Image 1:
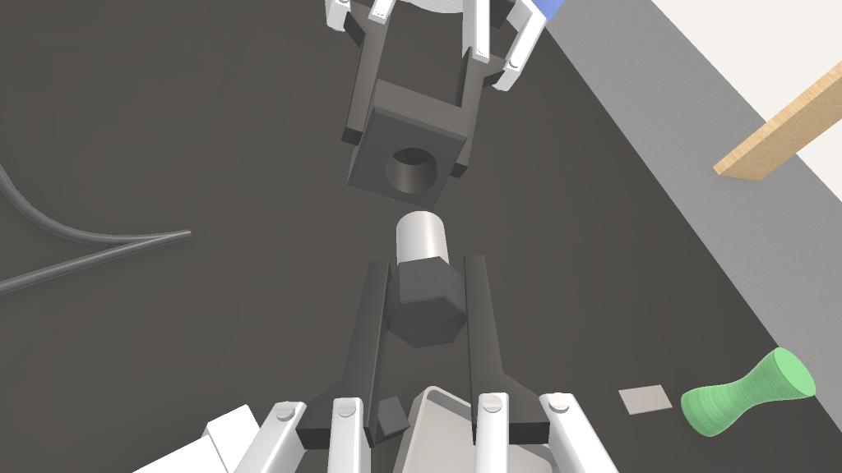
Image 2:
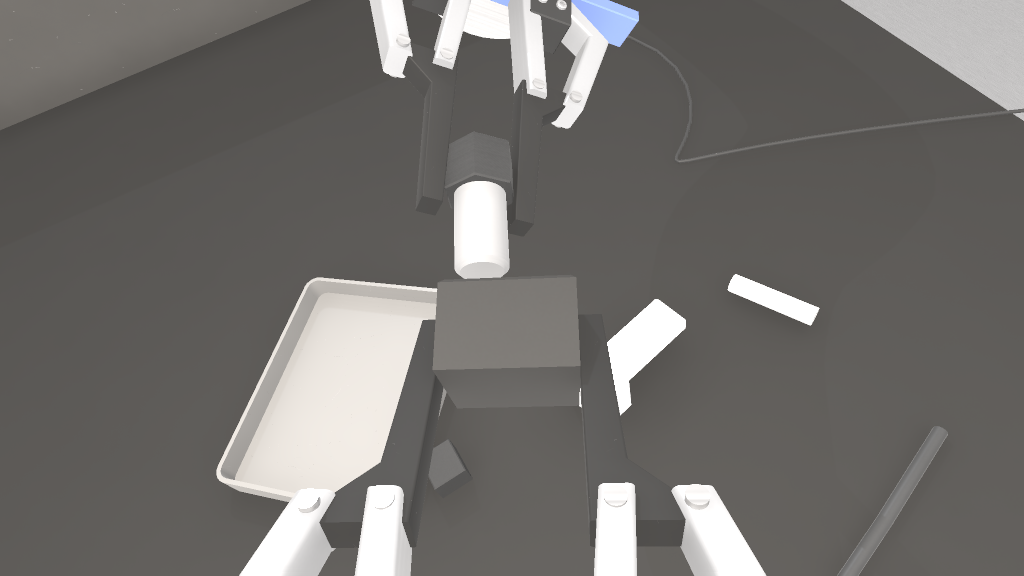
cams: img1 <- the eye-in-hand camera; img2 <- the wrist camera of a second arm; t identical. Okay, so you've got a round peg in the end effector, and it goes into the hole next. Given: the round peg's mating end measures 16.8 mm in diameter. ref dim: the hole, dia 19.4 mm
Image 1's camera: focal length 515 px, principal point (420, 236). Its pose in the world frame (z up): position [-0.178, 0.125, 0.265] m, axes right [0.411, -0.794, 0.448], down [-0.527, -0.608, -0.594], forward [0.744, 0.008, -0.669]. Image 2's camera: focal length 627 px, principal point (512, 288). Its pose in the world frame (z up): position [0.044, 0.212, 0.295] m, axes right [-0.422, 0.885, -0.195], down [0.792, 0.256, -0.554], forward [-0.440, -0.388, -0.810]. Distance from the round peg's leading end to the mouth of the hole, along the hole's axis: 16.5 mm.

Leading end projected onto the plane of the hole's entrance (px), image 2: (481, 322)
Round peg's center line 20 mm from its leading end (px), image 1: (423, 265)
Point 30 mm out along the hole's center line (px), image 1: (412, 221)
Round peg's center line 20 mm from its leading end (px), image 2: (480, 216)
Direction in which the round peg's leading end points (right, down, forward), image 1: [-0.06, -0.64, 0.76]
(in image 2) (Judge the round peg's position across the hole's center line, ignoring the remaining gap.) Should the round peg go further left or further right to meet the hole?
right
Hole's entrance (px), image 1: (412, 171)
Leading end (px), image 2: (482, 272)
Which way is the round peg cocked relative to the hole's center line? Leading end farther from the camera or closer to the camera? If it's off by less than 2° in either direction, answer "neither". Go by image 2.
neither
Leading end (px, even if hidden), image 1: (419, 227)
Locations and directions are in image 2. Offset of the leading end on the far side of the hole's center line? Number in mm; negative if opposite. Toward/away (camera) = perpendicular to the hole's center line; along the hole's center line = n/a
11.9
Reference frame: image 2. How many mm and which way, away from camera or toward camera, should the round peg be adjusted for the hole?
11.9 mm toward the camera.
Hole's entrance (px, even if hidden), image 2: (500, 306)
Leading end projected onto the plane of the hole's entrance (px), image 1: (419, 200)
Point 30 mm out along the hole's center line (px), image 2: (501, 213)
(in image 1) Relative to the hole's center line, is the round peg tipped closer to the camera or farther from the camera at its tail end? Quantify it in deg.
1° farther
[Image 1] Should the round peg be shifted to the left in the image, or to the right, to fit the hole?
It should be shifted to the left.
